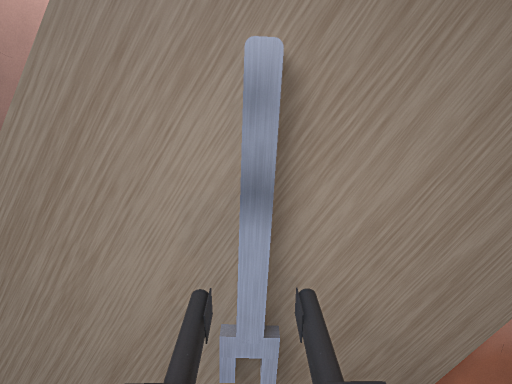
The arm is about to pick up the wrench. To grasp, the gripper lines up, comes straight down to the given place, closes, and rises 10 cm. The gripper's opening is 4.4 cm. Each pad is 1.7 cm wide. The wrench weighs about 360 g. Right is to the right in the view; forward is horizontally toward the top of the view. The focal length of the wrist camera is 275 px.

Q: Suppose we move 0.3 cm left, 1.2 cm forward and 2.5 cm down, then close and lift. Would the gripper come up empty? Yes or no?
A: No
